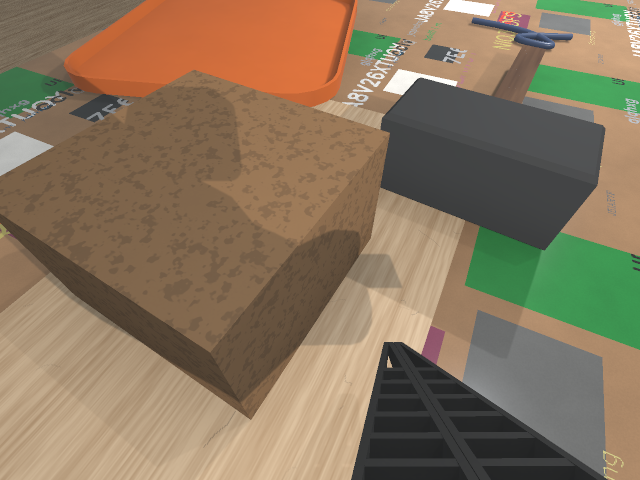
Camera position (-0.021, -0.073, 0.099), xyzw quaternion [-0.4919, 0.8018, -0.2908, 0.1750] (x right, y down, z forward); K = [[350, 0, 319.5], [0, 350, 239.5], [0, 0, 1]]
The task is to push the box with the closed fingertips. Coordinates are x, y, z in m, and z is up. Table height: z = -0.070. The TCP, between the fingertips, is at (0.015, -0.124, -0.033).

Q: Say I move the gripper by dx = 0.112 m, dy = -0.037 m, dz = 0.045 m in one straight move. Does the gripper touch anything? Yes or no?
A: Yes

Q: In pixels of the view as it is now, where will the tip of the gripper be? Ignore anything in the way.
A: (342, 87)

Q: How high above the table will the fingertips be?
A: 0.082 m
